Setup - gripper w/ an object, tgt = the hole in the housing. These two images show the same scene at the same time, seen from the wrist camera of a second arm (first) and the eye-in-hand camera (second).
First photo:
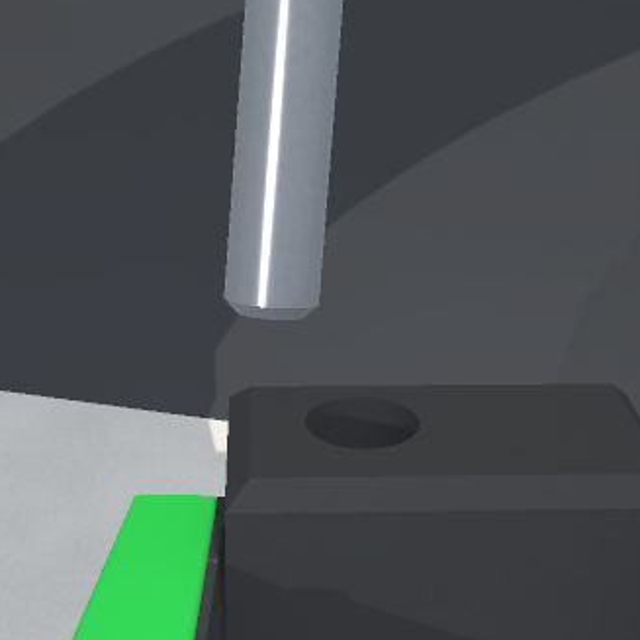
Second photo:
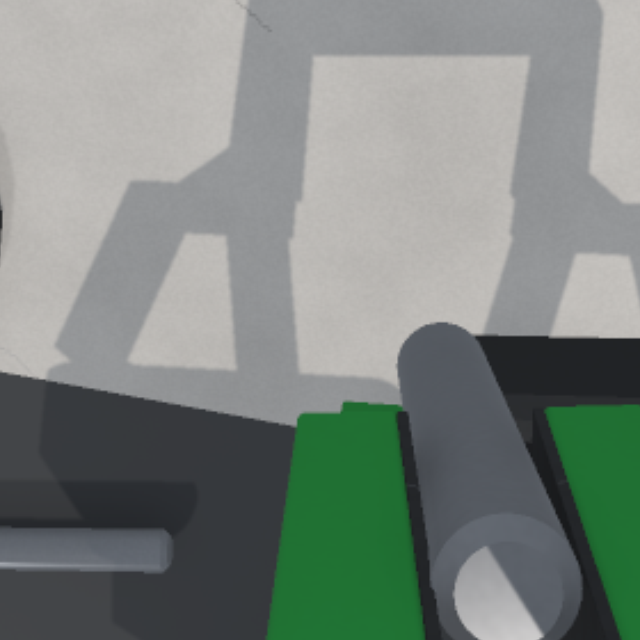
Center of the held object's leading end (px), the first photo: [270, 314]
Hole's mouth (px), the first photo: [362, 421]
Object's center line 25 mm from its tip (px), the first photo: [292, 26]
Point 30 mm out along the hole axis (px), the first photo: [372, 42]
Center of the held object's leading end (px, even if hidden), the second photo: [440, 363]
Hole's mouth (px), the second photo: [513, 480]
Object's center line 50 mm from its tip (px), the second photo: [487, 524]
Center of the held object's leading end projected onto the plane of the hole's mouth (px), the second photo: [441, 348]
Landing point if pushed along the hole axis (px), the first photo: [270, 350]

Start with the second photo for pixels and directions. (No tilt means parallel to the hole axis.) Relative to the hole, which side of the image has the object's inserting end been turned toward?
Left

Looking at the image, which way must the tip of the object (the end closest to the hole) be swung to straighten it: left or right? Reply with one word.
right

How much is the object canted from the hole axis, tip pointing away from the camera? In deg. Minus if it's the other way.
13

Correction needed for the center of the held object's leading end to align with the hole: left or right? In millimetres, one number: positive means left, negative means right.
-6.9

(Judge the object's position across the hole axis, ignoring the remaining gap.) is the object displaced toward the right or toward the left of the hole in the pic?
toward the left

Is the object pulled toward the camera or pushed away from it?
pulled

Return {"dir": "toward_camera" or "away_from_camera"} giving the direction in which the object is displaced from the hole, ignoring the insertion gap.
{"dir": "toward_camera"}

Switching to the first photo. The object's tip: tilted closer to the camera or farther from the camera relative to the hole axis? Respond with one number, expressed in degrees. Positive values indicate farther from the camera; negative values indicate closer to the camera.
-14

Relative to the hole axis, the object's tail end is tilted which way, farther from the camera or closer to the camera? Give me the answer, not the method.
Farther
